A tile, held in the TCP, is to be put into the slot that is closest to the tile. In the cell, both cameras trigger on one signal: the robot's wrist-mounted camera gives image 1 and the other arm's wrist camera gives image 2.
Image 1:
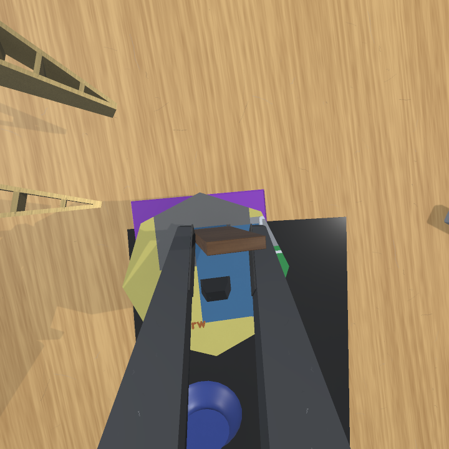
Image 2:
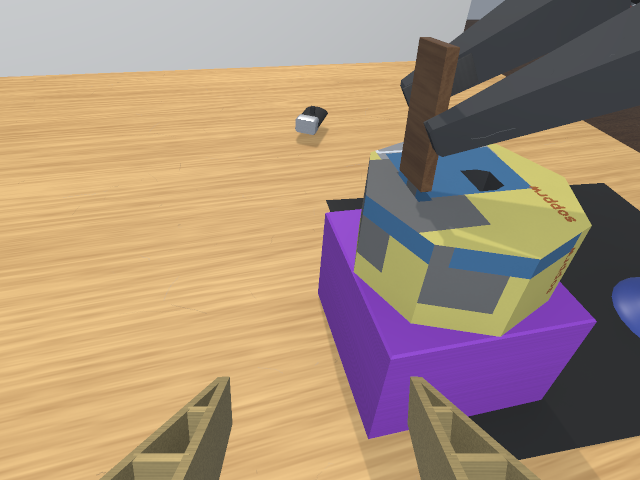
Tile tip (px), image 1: x=210, y=232
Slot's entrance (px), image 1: x=210, y=231
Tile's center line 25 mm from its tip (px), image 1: x=220, y=237
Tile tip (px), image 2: x=414, y=180
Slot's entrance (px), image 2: x=413, y=185
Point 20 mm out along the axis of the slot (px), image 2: x=424, y=139
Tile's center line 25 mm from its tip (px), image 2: x=425, y=118
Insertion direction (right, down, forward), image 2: [-0.07, 0.77, 0.63]
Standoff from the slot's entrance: 2.2 mm
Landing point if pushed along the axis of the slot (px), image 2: x=413, y=185
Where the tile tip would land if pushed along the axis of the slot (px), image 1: x=210, y=231
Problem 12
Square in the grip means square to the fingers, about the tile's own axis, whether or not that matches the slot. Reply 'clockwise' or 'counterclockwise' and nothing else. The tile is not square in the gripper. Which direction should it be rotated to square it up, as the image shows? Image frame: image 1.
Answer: clockwise
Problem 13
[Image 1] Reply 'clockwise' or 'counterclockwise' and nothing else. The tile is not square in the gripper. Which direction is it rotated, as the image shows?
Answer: counterclockwise
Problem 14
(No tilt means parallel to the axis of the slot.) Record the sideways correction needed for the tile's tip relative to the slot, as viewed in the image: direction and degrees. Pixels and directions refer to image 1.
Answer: Right, 7.1°
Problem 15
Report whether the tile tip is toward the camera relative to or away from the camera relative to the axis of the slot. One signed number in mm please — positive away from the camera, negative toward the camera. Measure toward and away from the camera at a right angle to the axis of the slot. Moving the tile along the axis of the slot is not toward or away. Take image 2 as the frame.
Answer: 0.1
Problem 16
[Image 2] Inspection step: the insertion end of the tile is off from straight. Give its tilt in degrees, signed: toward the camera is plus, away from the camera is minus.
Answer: 6.3°
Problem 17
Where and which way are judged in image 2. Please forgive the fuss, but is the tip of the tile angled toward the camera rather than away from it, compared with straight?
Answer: Yes
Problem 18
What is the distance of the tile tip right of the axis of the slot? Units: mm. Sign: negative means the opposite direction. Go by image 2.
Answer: -0.1
